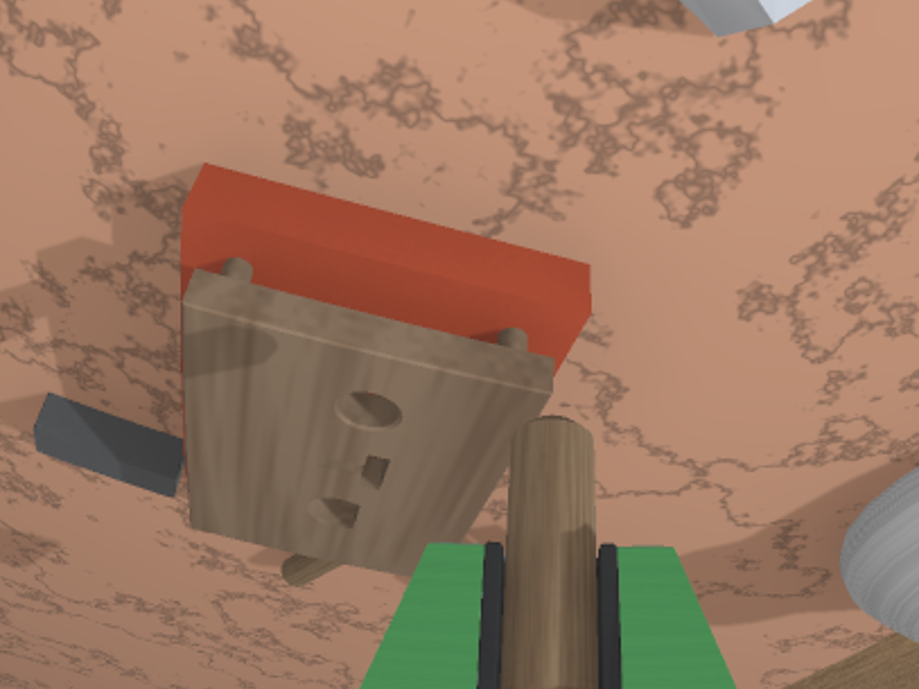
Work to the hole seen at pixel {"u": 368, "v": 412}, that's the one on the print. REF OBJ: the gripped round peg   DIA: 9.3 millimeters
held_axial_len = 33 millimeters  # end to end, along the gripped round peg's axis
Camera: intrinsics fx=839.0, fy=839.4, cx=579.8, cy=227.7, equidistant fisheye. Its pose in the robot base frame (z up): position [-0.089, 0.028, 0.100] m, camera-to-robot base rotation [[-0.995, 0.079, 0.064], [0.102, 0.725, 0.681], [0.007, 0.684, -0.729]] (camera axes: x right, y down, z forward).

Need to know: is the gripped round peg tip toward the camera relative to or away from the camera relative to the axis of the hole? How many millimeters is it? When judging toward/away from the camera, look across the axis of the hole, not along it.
toward, 36.7 mm
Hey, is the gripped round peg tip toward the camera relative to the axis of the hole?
yes
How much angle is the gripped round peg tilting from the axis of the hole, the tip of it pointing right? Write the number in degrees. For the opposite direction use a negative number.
0
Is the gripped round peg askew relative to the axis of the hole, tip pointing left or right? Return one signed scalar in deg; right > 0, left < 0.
0
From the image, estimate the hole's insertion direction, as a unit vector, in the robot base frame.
[0.00, 0.00, -1.00]
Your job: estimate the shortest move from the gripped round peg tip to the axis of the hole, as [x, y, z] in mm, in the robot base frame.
[34.1, 28.1, 0.0]
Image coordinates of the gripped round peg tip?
(552, 429)
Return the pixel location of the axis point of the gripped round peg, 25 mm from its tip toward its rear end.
(549, 641)
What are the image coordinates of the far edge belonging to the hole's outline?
(368, 429)
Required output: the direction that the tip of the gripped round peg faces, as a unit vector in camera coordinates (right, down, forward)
[-0.01, -0.68, 0.73]
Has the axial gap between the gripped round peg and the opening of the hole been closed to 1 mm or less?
no
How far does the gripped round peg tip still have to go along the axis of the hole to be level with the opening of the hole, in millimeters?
23.2 mm
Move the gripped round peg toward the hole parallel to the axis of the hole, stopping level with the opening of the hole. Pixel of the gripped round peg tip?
(555, 279)
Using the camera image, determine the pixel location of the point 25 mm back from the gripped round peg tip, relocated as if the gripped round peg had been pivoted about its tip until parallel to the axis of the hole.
(549, 641)
